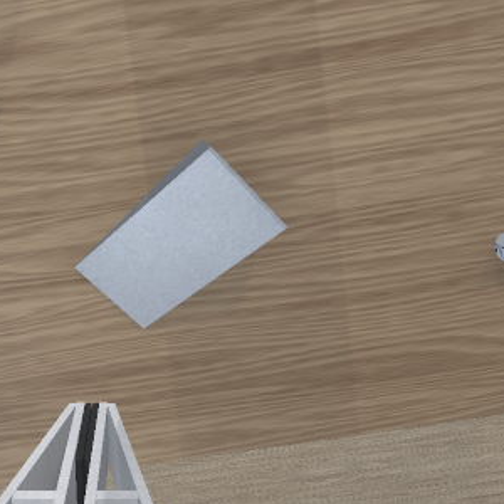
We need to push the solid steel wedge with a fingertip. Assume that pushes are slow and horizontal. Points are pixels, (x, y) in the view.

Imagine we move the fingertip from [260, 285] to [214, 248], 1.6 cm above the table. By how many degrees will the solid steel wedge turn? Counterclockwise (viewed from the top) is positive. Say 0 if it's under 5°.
0
